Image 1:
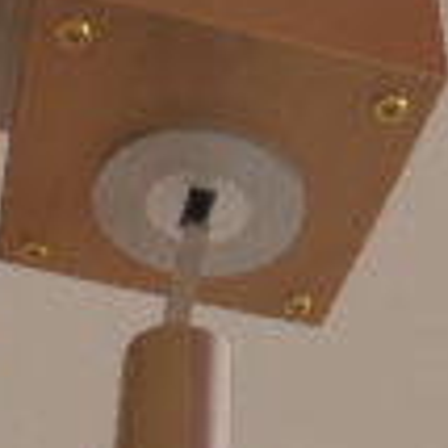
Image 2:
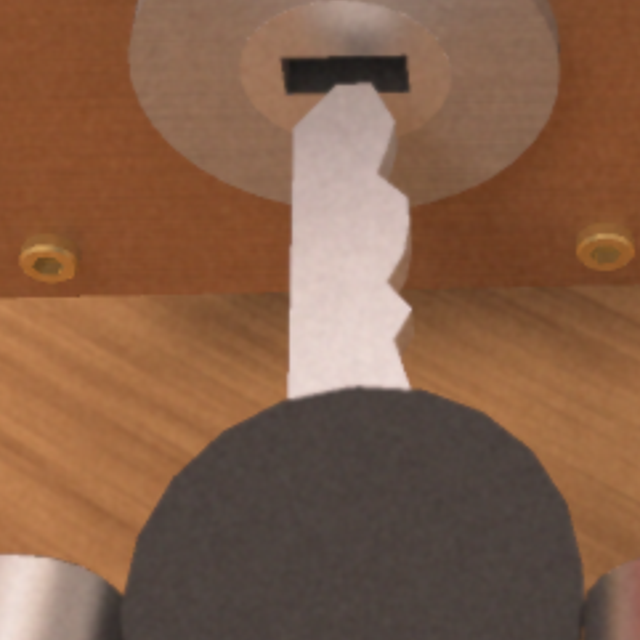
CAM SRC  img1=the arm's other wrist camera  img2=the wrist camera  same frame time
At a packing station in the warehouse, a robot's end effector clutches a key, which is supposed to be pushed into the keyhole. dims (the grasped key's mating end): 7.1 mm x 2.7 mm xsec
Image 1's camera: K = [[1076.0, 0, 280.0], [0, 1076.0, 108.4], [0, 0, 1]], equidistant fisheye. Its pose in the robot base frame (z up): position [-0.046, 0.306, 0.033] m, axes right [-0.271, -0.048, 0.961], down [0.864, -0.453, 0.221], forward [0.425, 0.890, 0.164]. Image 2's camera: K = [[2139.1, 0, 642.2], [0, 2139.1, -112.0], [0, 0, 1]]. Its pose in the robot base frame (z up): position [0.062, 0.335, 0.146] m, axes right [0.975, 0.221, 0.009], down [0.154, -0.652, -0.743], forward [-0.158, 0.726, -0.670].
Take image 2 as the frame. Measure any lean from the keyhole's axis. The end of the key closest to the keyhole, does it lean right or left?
It leans left.
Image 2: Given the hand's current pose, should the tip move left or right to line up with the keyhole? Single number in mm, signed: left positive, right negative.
1
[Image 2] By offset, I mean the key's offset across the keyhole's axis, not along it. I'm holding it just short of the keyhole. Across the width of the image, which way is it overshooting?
To the right.
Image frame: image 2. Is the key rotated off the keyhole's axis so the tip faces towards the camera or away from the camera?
Towards
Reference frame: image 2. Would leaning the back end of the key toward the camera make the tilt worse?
No
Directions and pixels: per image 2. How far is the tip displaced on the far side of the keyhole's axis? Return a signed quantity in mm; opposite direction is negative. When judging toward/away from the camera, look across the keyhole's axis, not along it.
0
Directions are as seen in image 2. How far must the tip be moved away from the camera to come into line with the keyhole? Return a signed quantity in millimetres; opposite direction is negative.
0
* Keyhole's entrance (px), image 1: x=197, y=209
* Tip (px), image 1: x=196, y=226
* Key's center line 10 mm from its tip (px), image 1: x=182, y=290
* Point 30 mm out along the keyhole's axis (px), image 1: x=176, y=411
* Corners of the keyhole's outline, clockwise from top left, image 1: x=190, y=185, x=217, y=191, x=203, y=232, x=177, y=226
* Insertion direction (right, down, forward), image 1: [0.02, -0.66, 0.75]
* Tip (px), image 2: x=355, y=98
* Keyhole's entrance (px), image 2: x=345, y=74
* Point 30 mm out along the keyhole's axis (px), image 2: x=305, y=499
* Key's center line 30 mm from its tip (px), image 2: x=356, y=557
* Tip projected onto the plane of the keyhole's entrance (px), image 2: x=357, y=71
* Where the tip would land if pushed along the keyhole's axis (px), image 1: x=197, y=213
